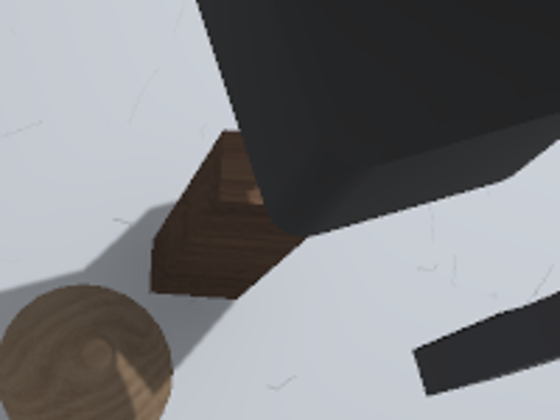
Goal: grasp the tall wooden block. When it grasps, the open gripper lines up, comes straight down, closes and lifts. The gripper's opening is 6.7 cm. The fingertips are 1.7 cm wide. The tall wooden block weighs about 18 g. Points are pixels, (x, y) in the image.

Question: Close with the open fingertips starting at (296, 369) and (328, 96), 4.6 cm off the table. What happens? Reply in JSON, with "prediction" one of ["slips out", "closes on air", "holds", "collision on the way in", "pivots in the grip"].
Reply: {"prediction": "holds"}
